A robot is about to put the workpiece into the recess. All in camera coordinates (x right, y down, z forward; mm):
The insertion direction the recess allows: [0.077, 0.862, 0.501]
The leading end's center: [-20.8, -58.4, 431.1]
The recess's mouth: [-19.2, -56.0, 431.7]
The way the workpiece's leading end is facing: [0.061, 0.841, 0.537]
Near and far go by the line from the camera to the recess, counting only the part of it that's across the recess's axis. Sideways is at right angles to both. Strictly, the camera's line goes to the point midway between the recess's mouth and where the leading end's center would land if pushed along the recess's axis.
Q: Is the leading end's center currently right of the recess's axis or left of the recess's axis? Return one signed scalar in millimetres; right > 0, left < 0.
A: -1
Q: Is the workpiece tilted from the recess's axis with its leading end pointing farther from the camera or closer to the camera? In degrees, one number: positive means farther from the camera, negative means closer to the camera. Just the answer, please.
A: +2
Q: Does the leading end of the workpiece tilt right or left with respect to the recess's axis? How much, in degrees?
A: 1 deg left
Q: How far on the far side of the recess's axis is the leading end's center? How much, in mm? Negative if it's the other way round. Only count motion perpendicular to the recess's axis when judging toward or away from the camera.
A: +1
